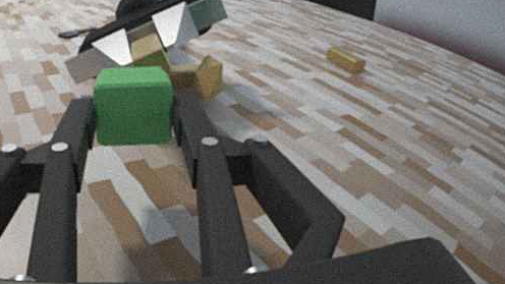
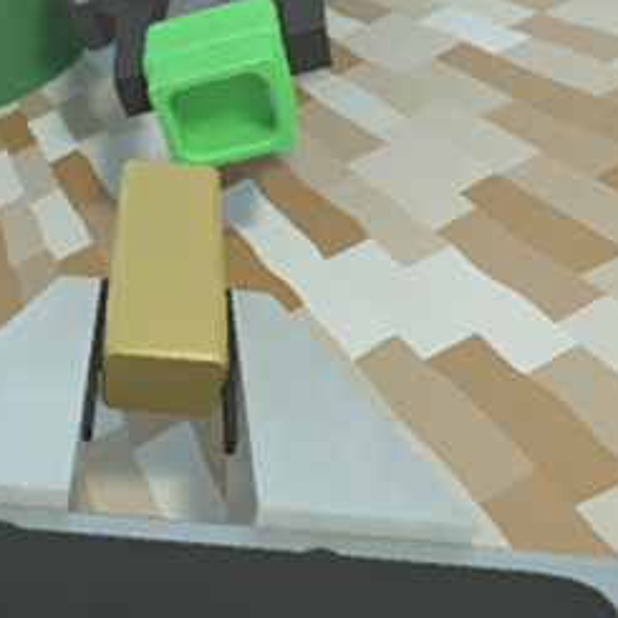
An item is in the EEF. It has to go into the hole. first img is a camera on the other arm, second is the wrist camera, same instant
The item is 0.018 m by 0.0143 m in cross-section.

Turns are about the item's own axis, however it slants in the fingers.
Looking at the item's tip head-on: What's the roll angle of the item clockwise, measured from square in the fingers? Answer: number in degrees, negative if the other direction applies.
0.0
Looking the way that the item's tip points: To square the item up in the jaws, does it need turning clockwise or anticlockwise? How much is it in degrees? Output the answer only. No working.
0.0°
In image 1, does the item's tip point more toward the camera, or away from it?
toward
